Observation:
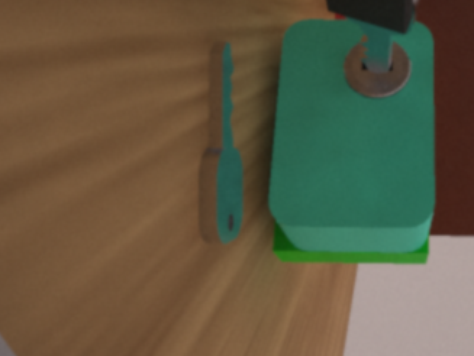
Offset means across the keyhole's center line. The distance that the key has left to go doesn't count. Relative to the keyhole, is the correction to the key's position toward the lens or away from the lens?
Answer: Away from the lens
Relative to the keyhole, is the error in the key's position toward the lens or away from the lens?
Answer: Toward the lens
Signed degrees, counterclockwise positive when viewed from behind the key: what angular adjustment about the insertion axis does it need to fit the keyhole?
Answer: +19
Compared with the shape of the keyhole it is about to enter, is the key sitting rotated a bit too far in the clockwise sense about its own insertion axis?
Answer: Yes
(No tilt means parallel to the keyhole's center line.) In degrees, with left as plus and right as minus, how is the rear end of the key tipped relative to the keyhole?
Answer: -2°
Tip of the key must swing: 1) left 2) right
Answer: 2
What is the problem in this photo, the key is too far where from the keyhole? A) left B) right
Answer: A
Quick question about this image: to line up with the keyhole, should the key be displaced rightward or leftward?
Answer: It should be displaced rightward.
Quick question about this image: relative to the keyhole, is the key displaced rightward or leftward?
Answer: It's displaced leftward.
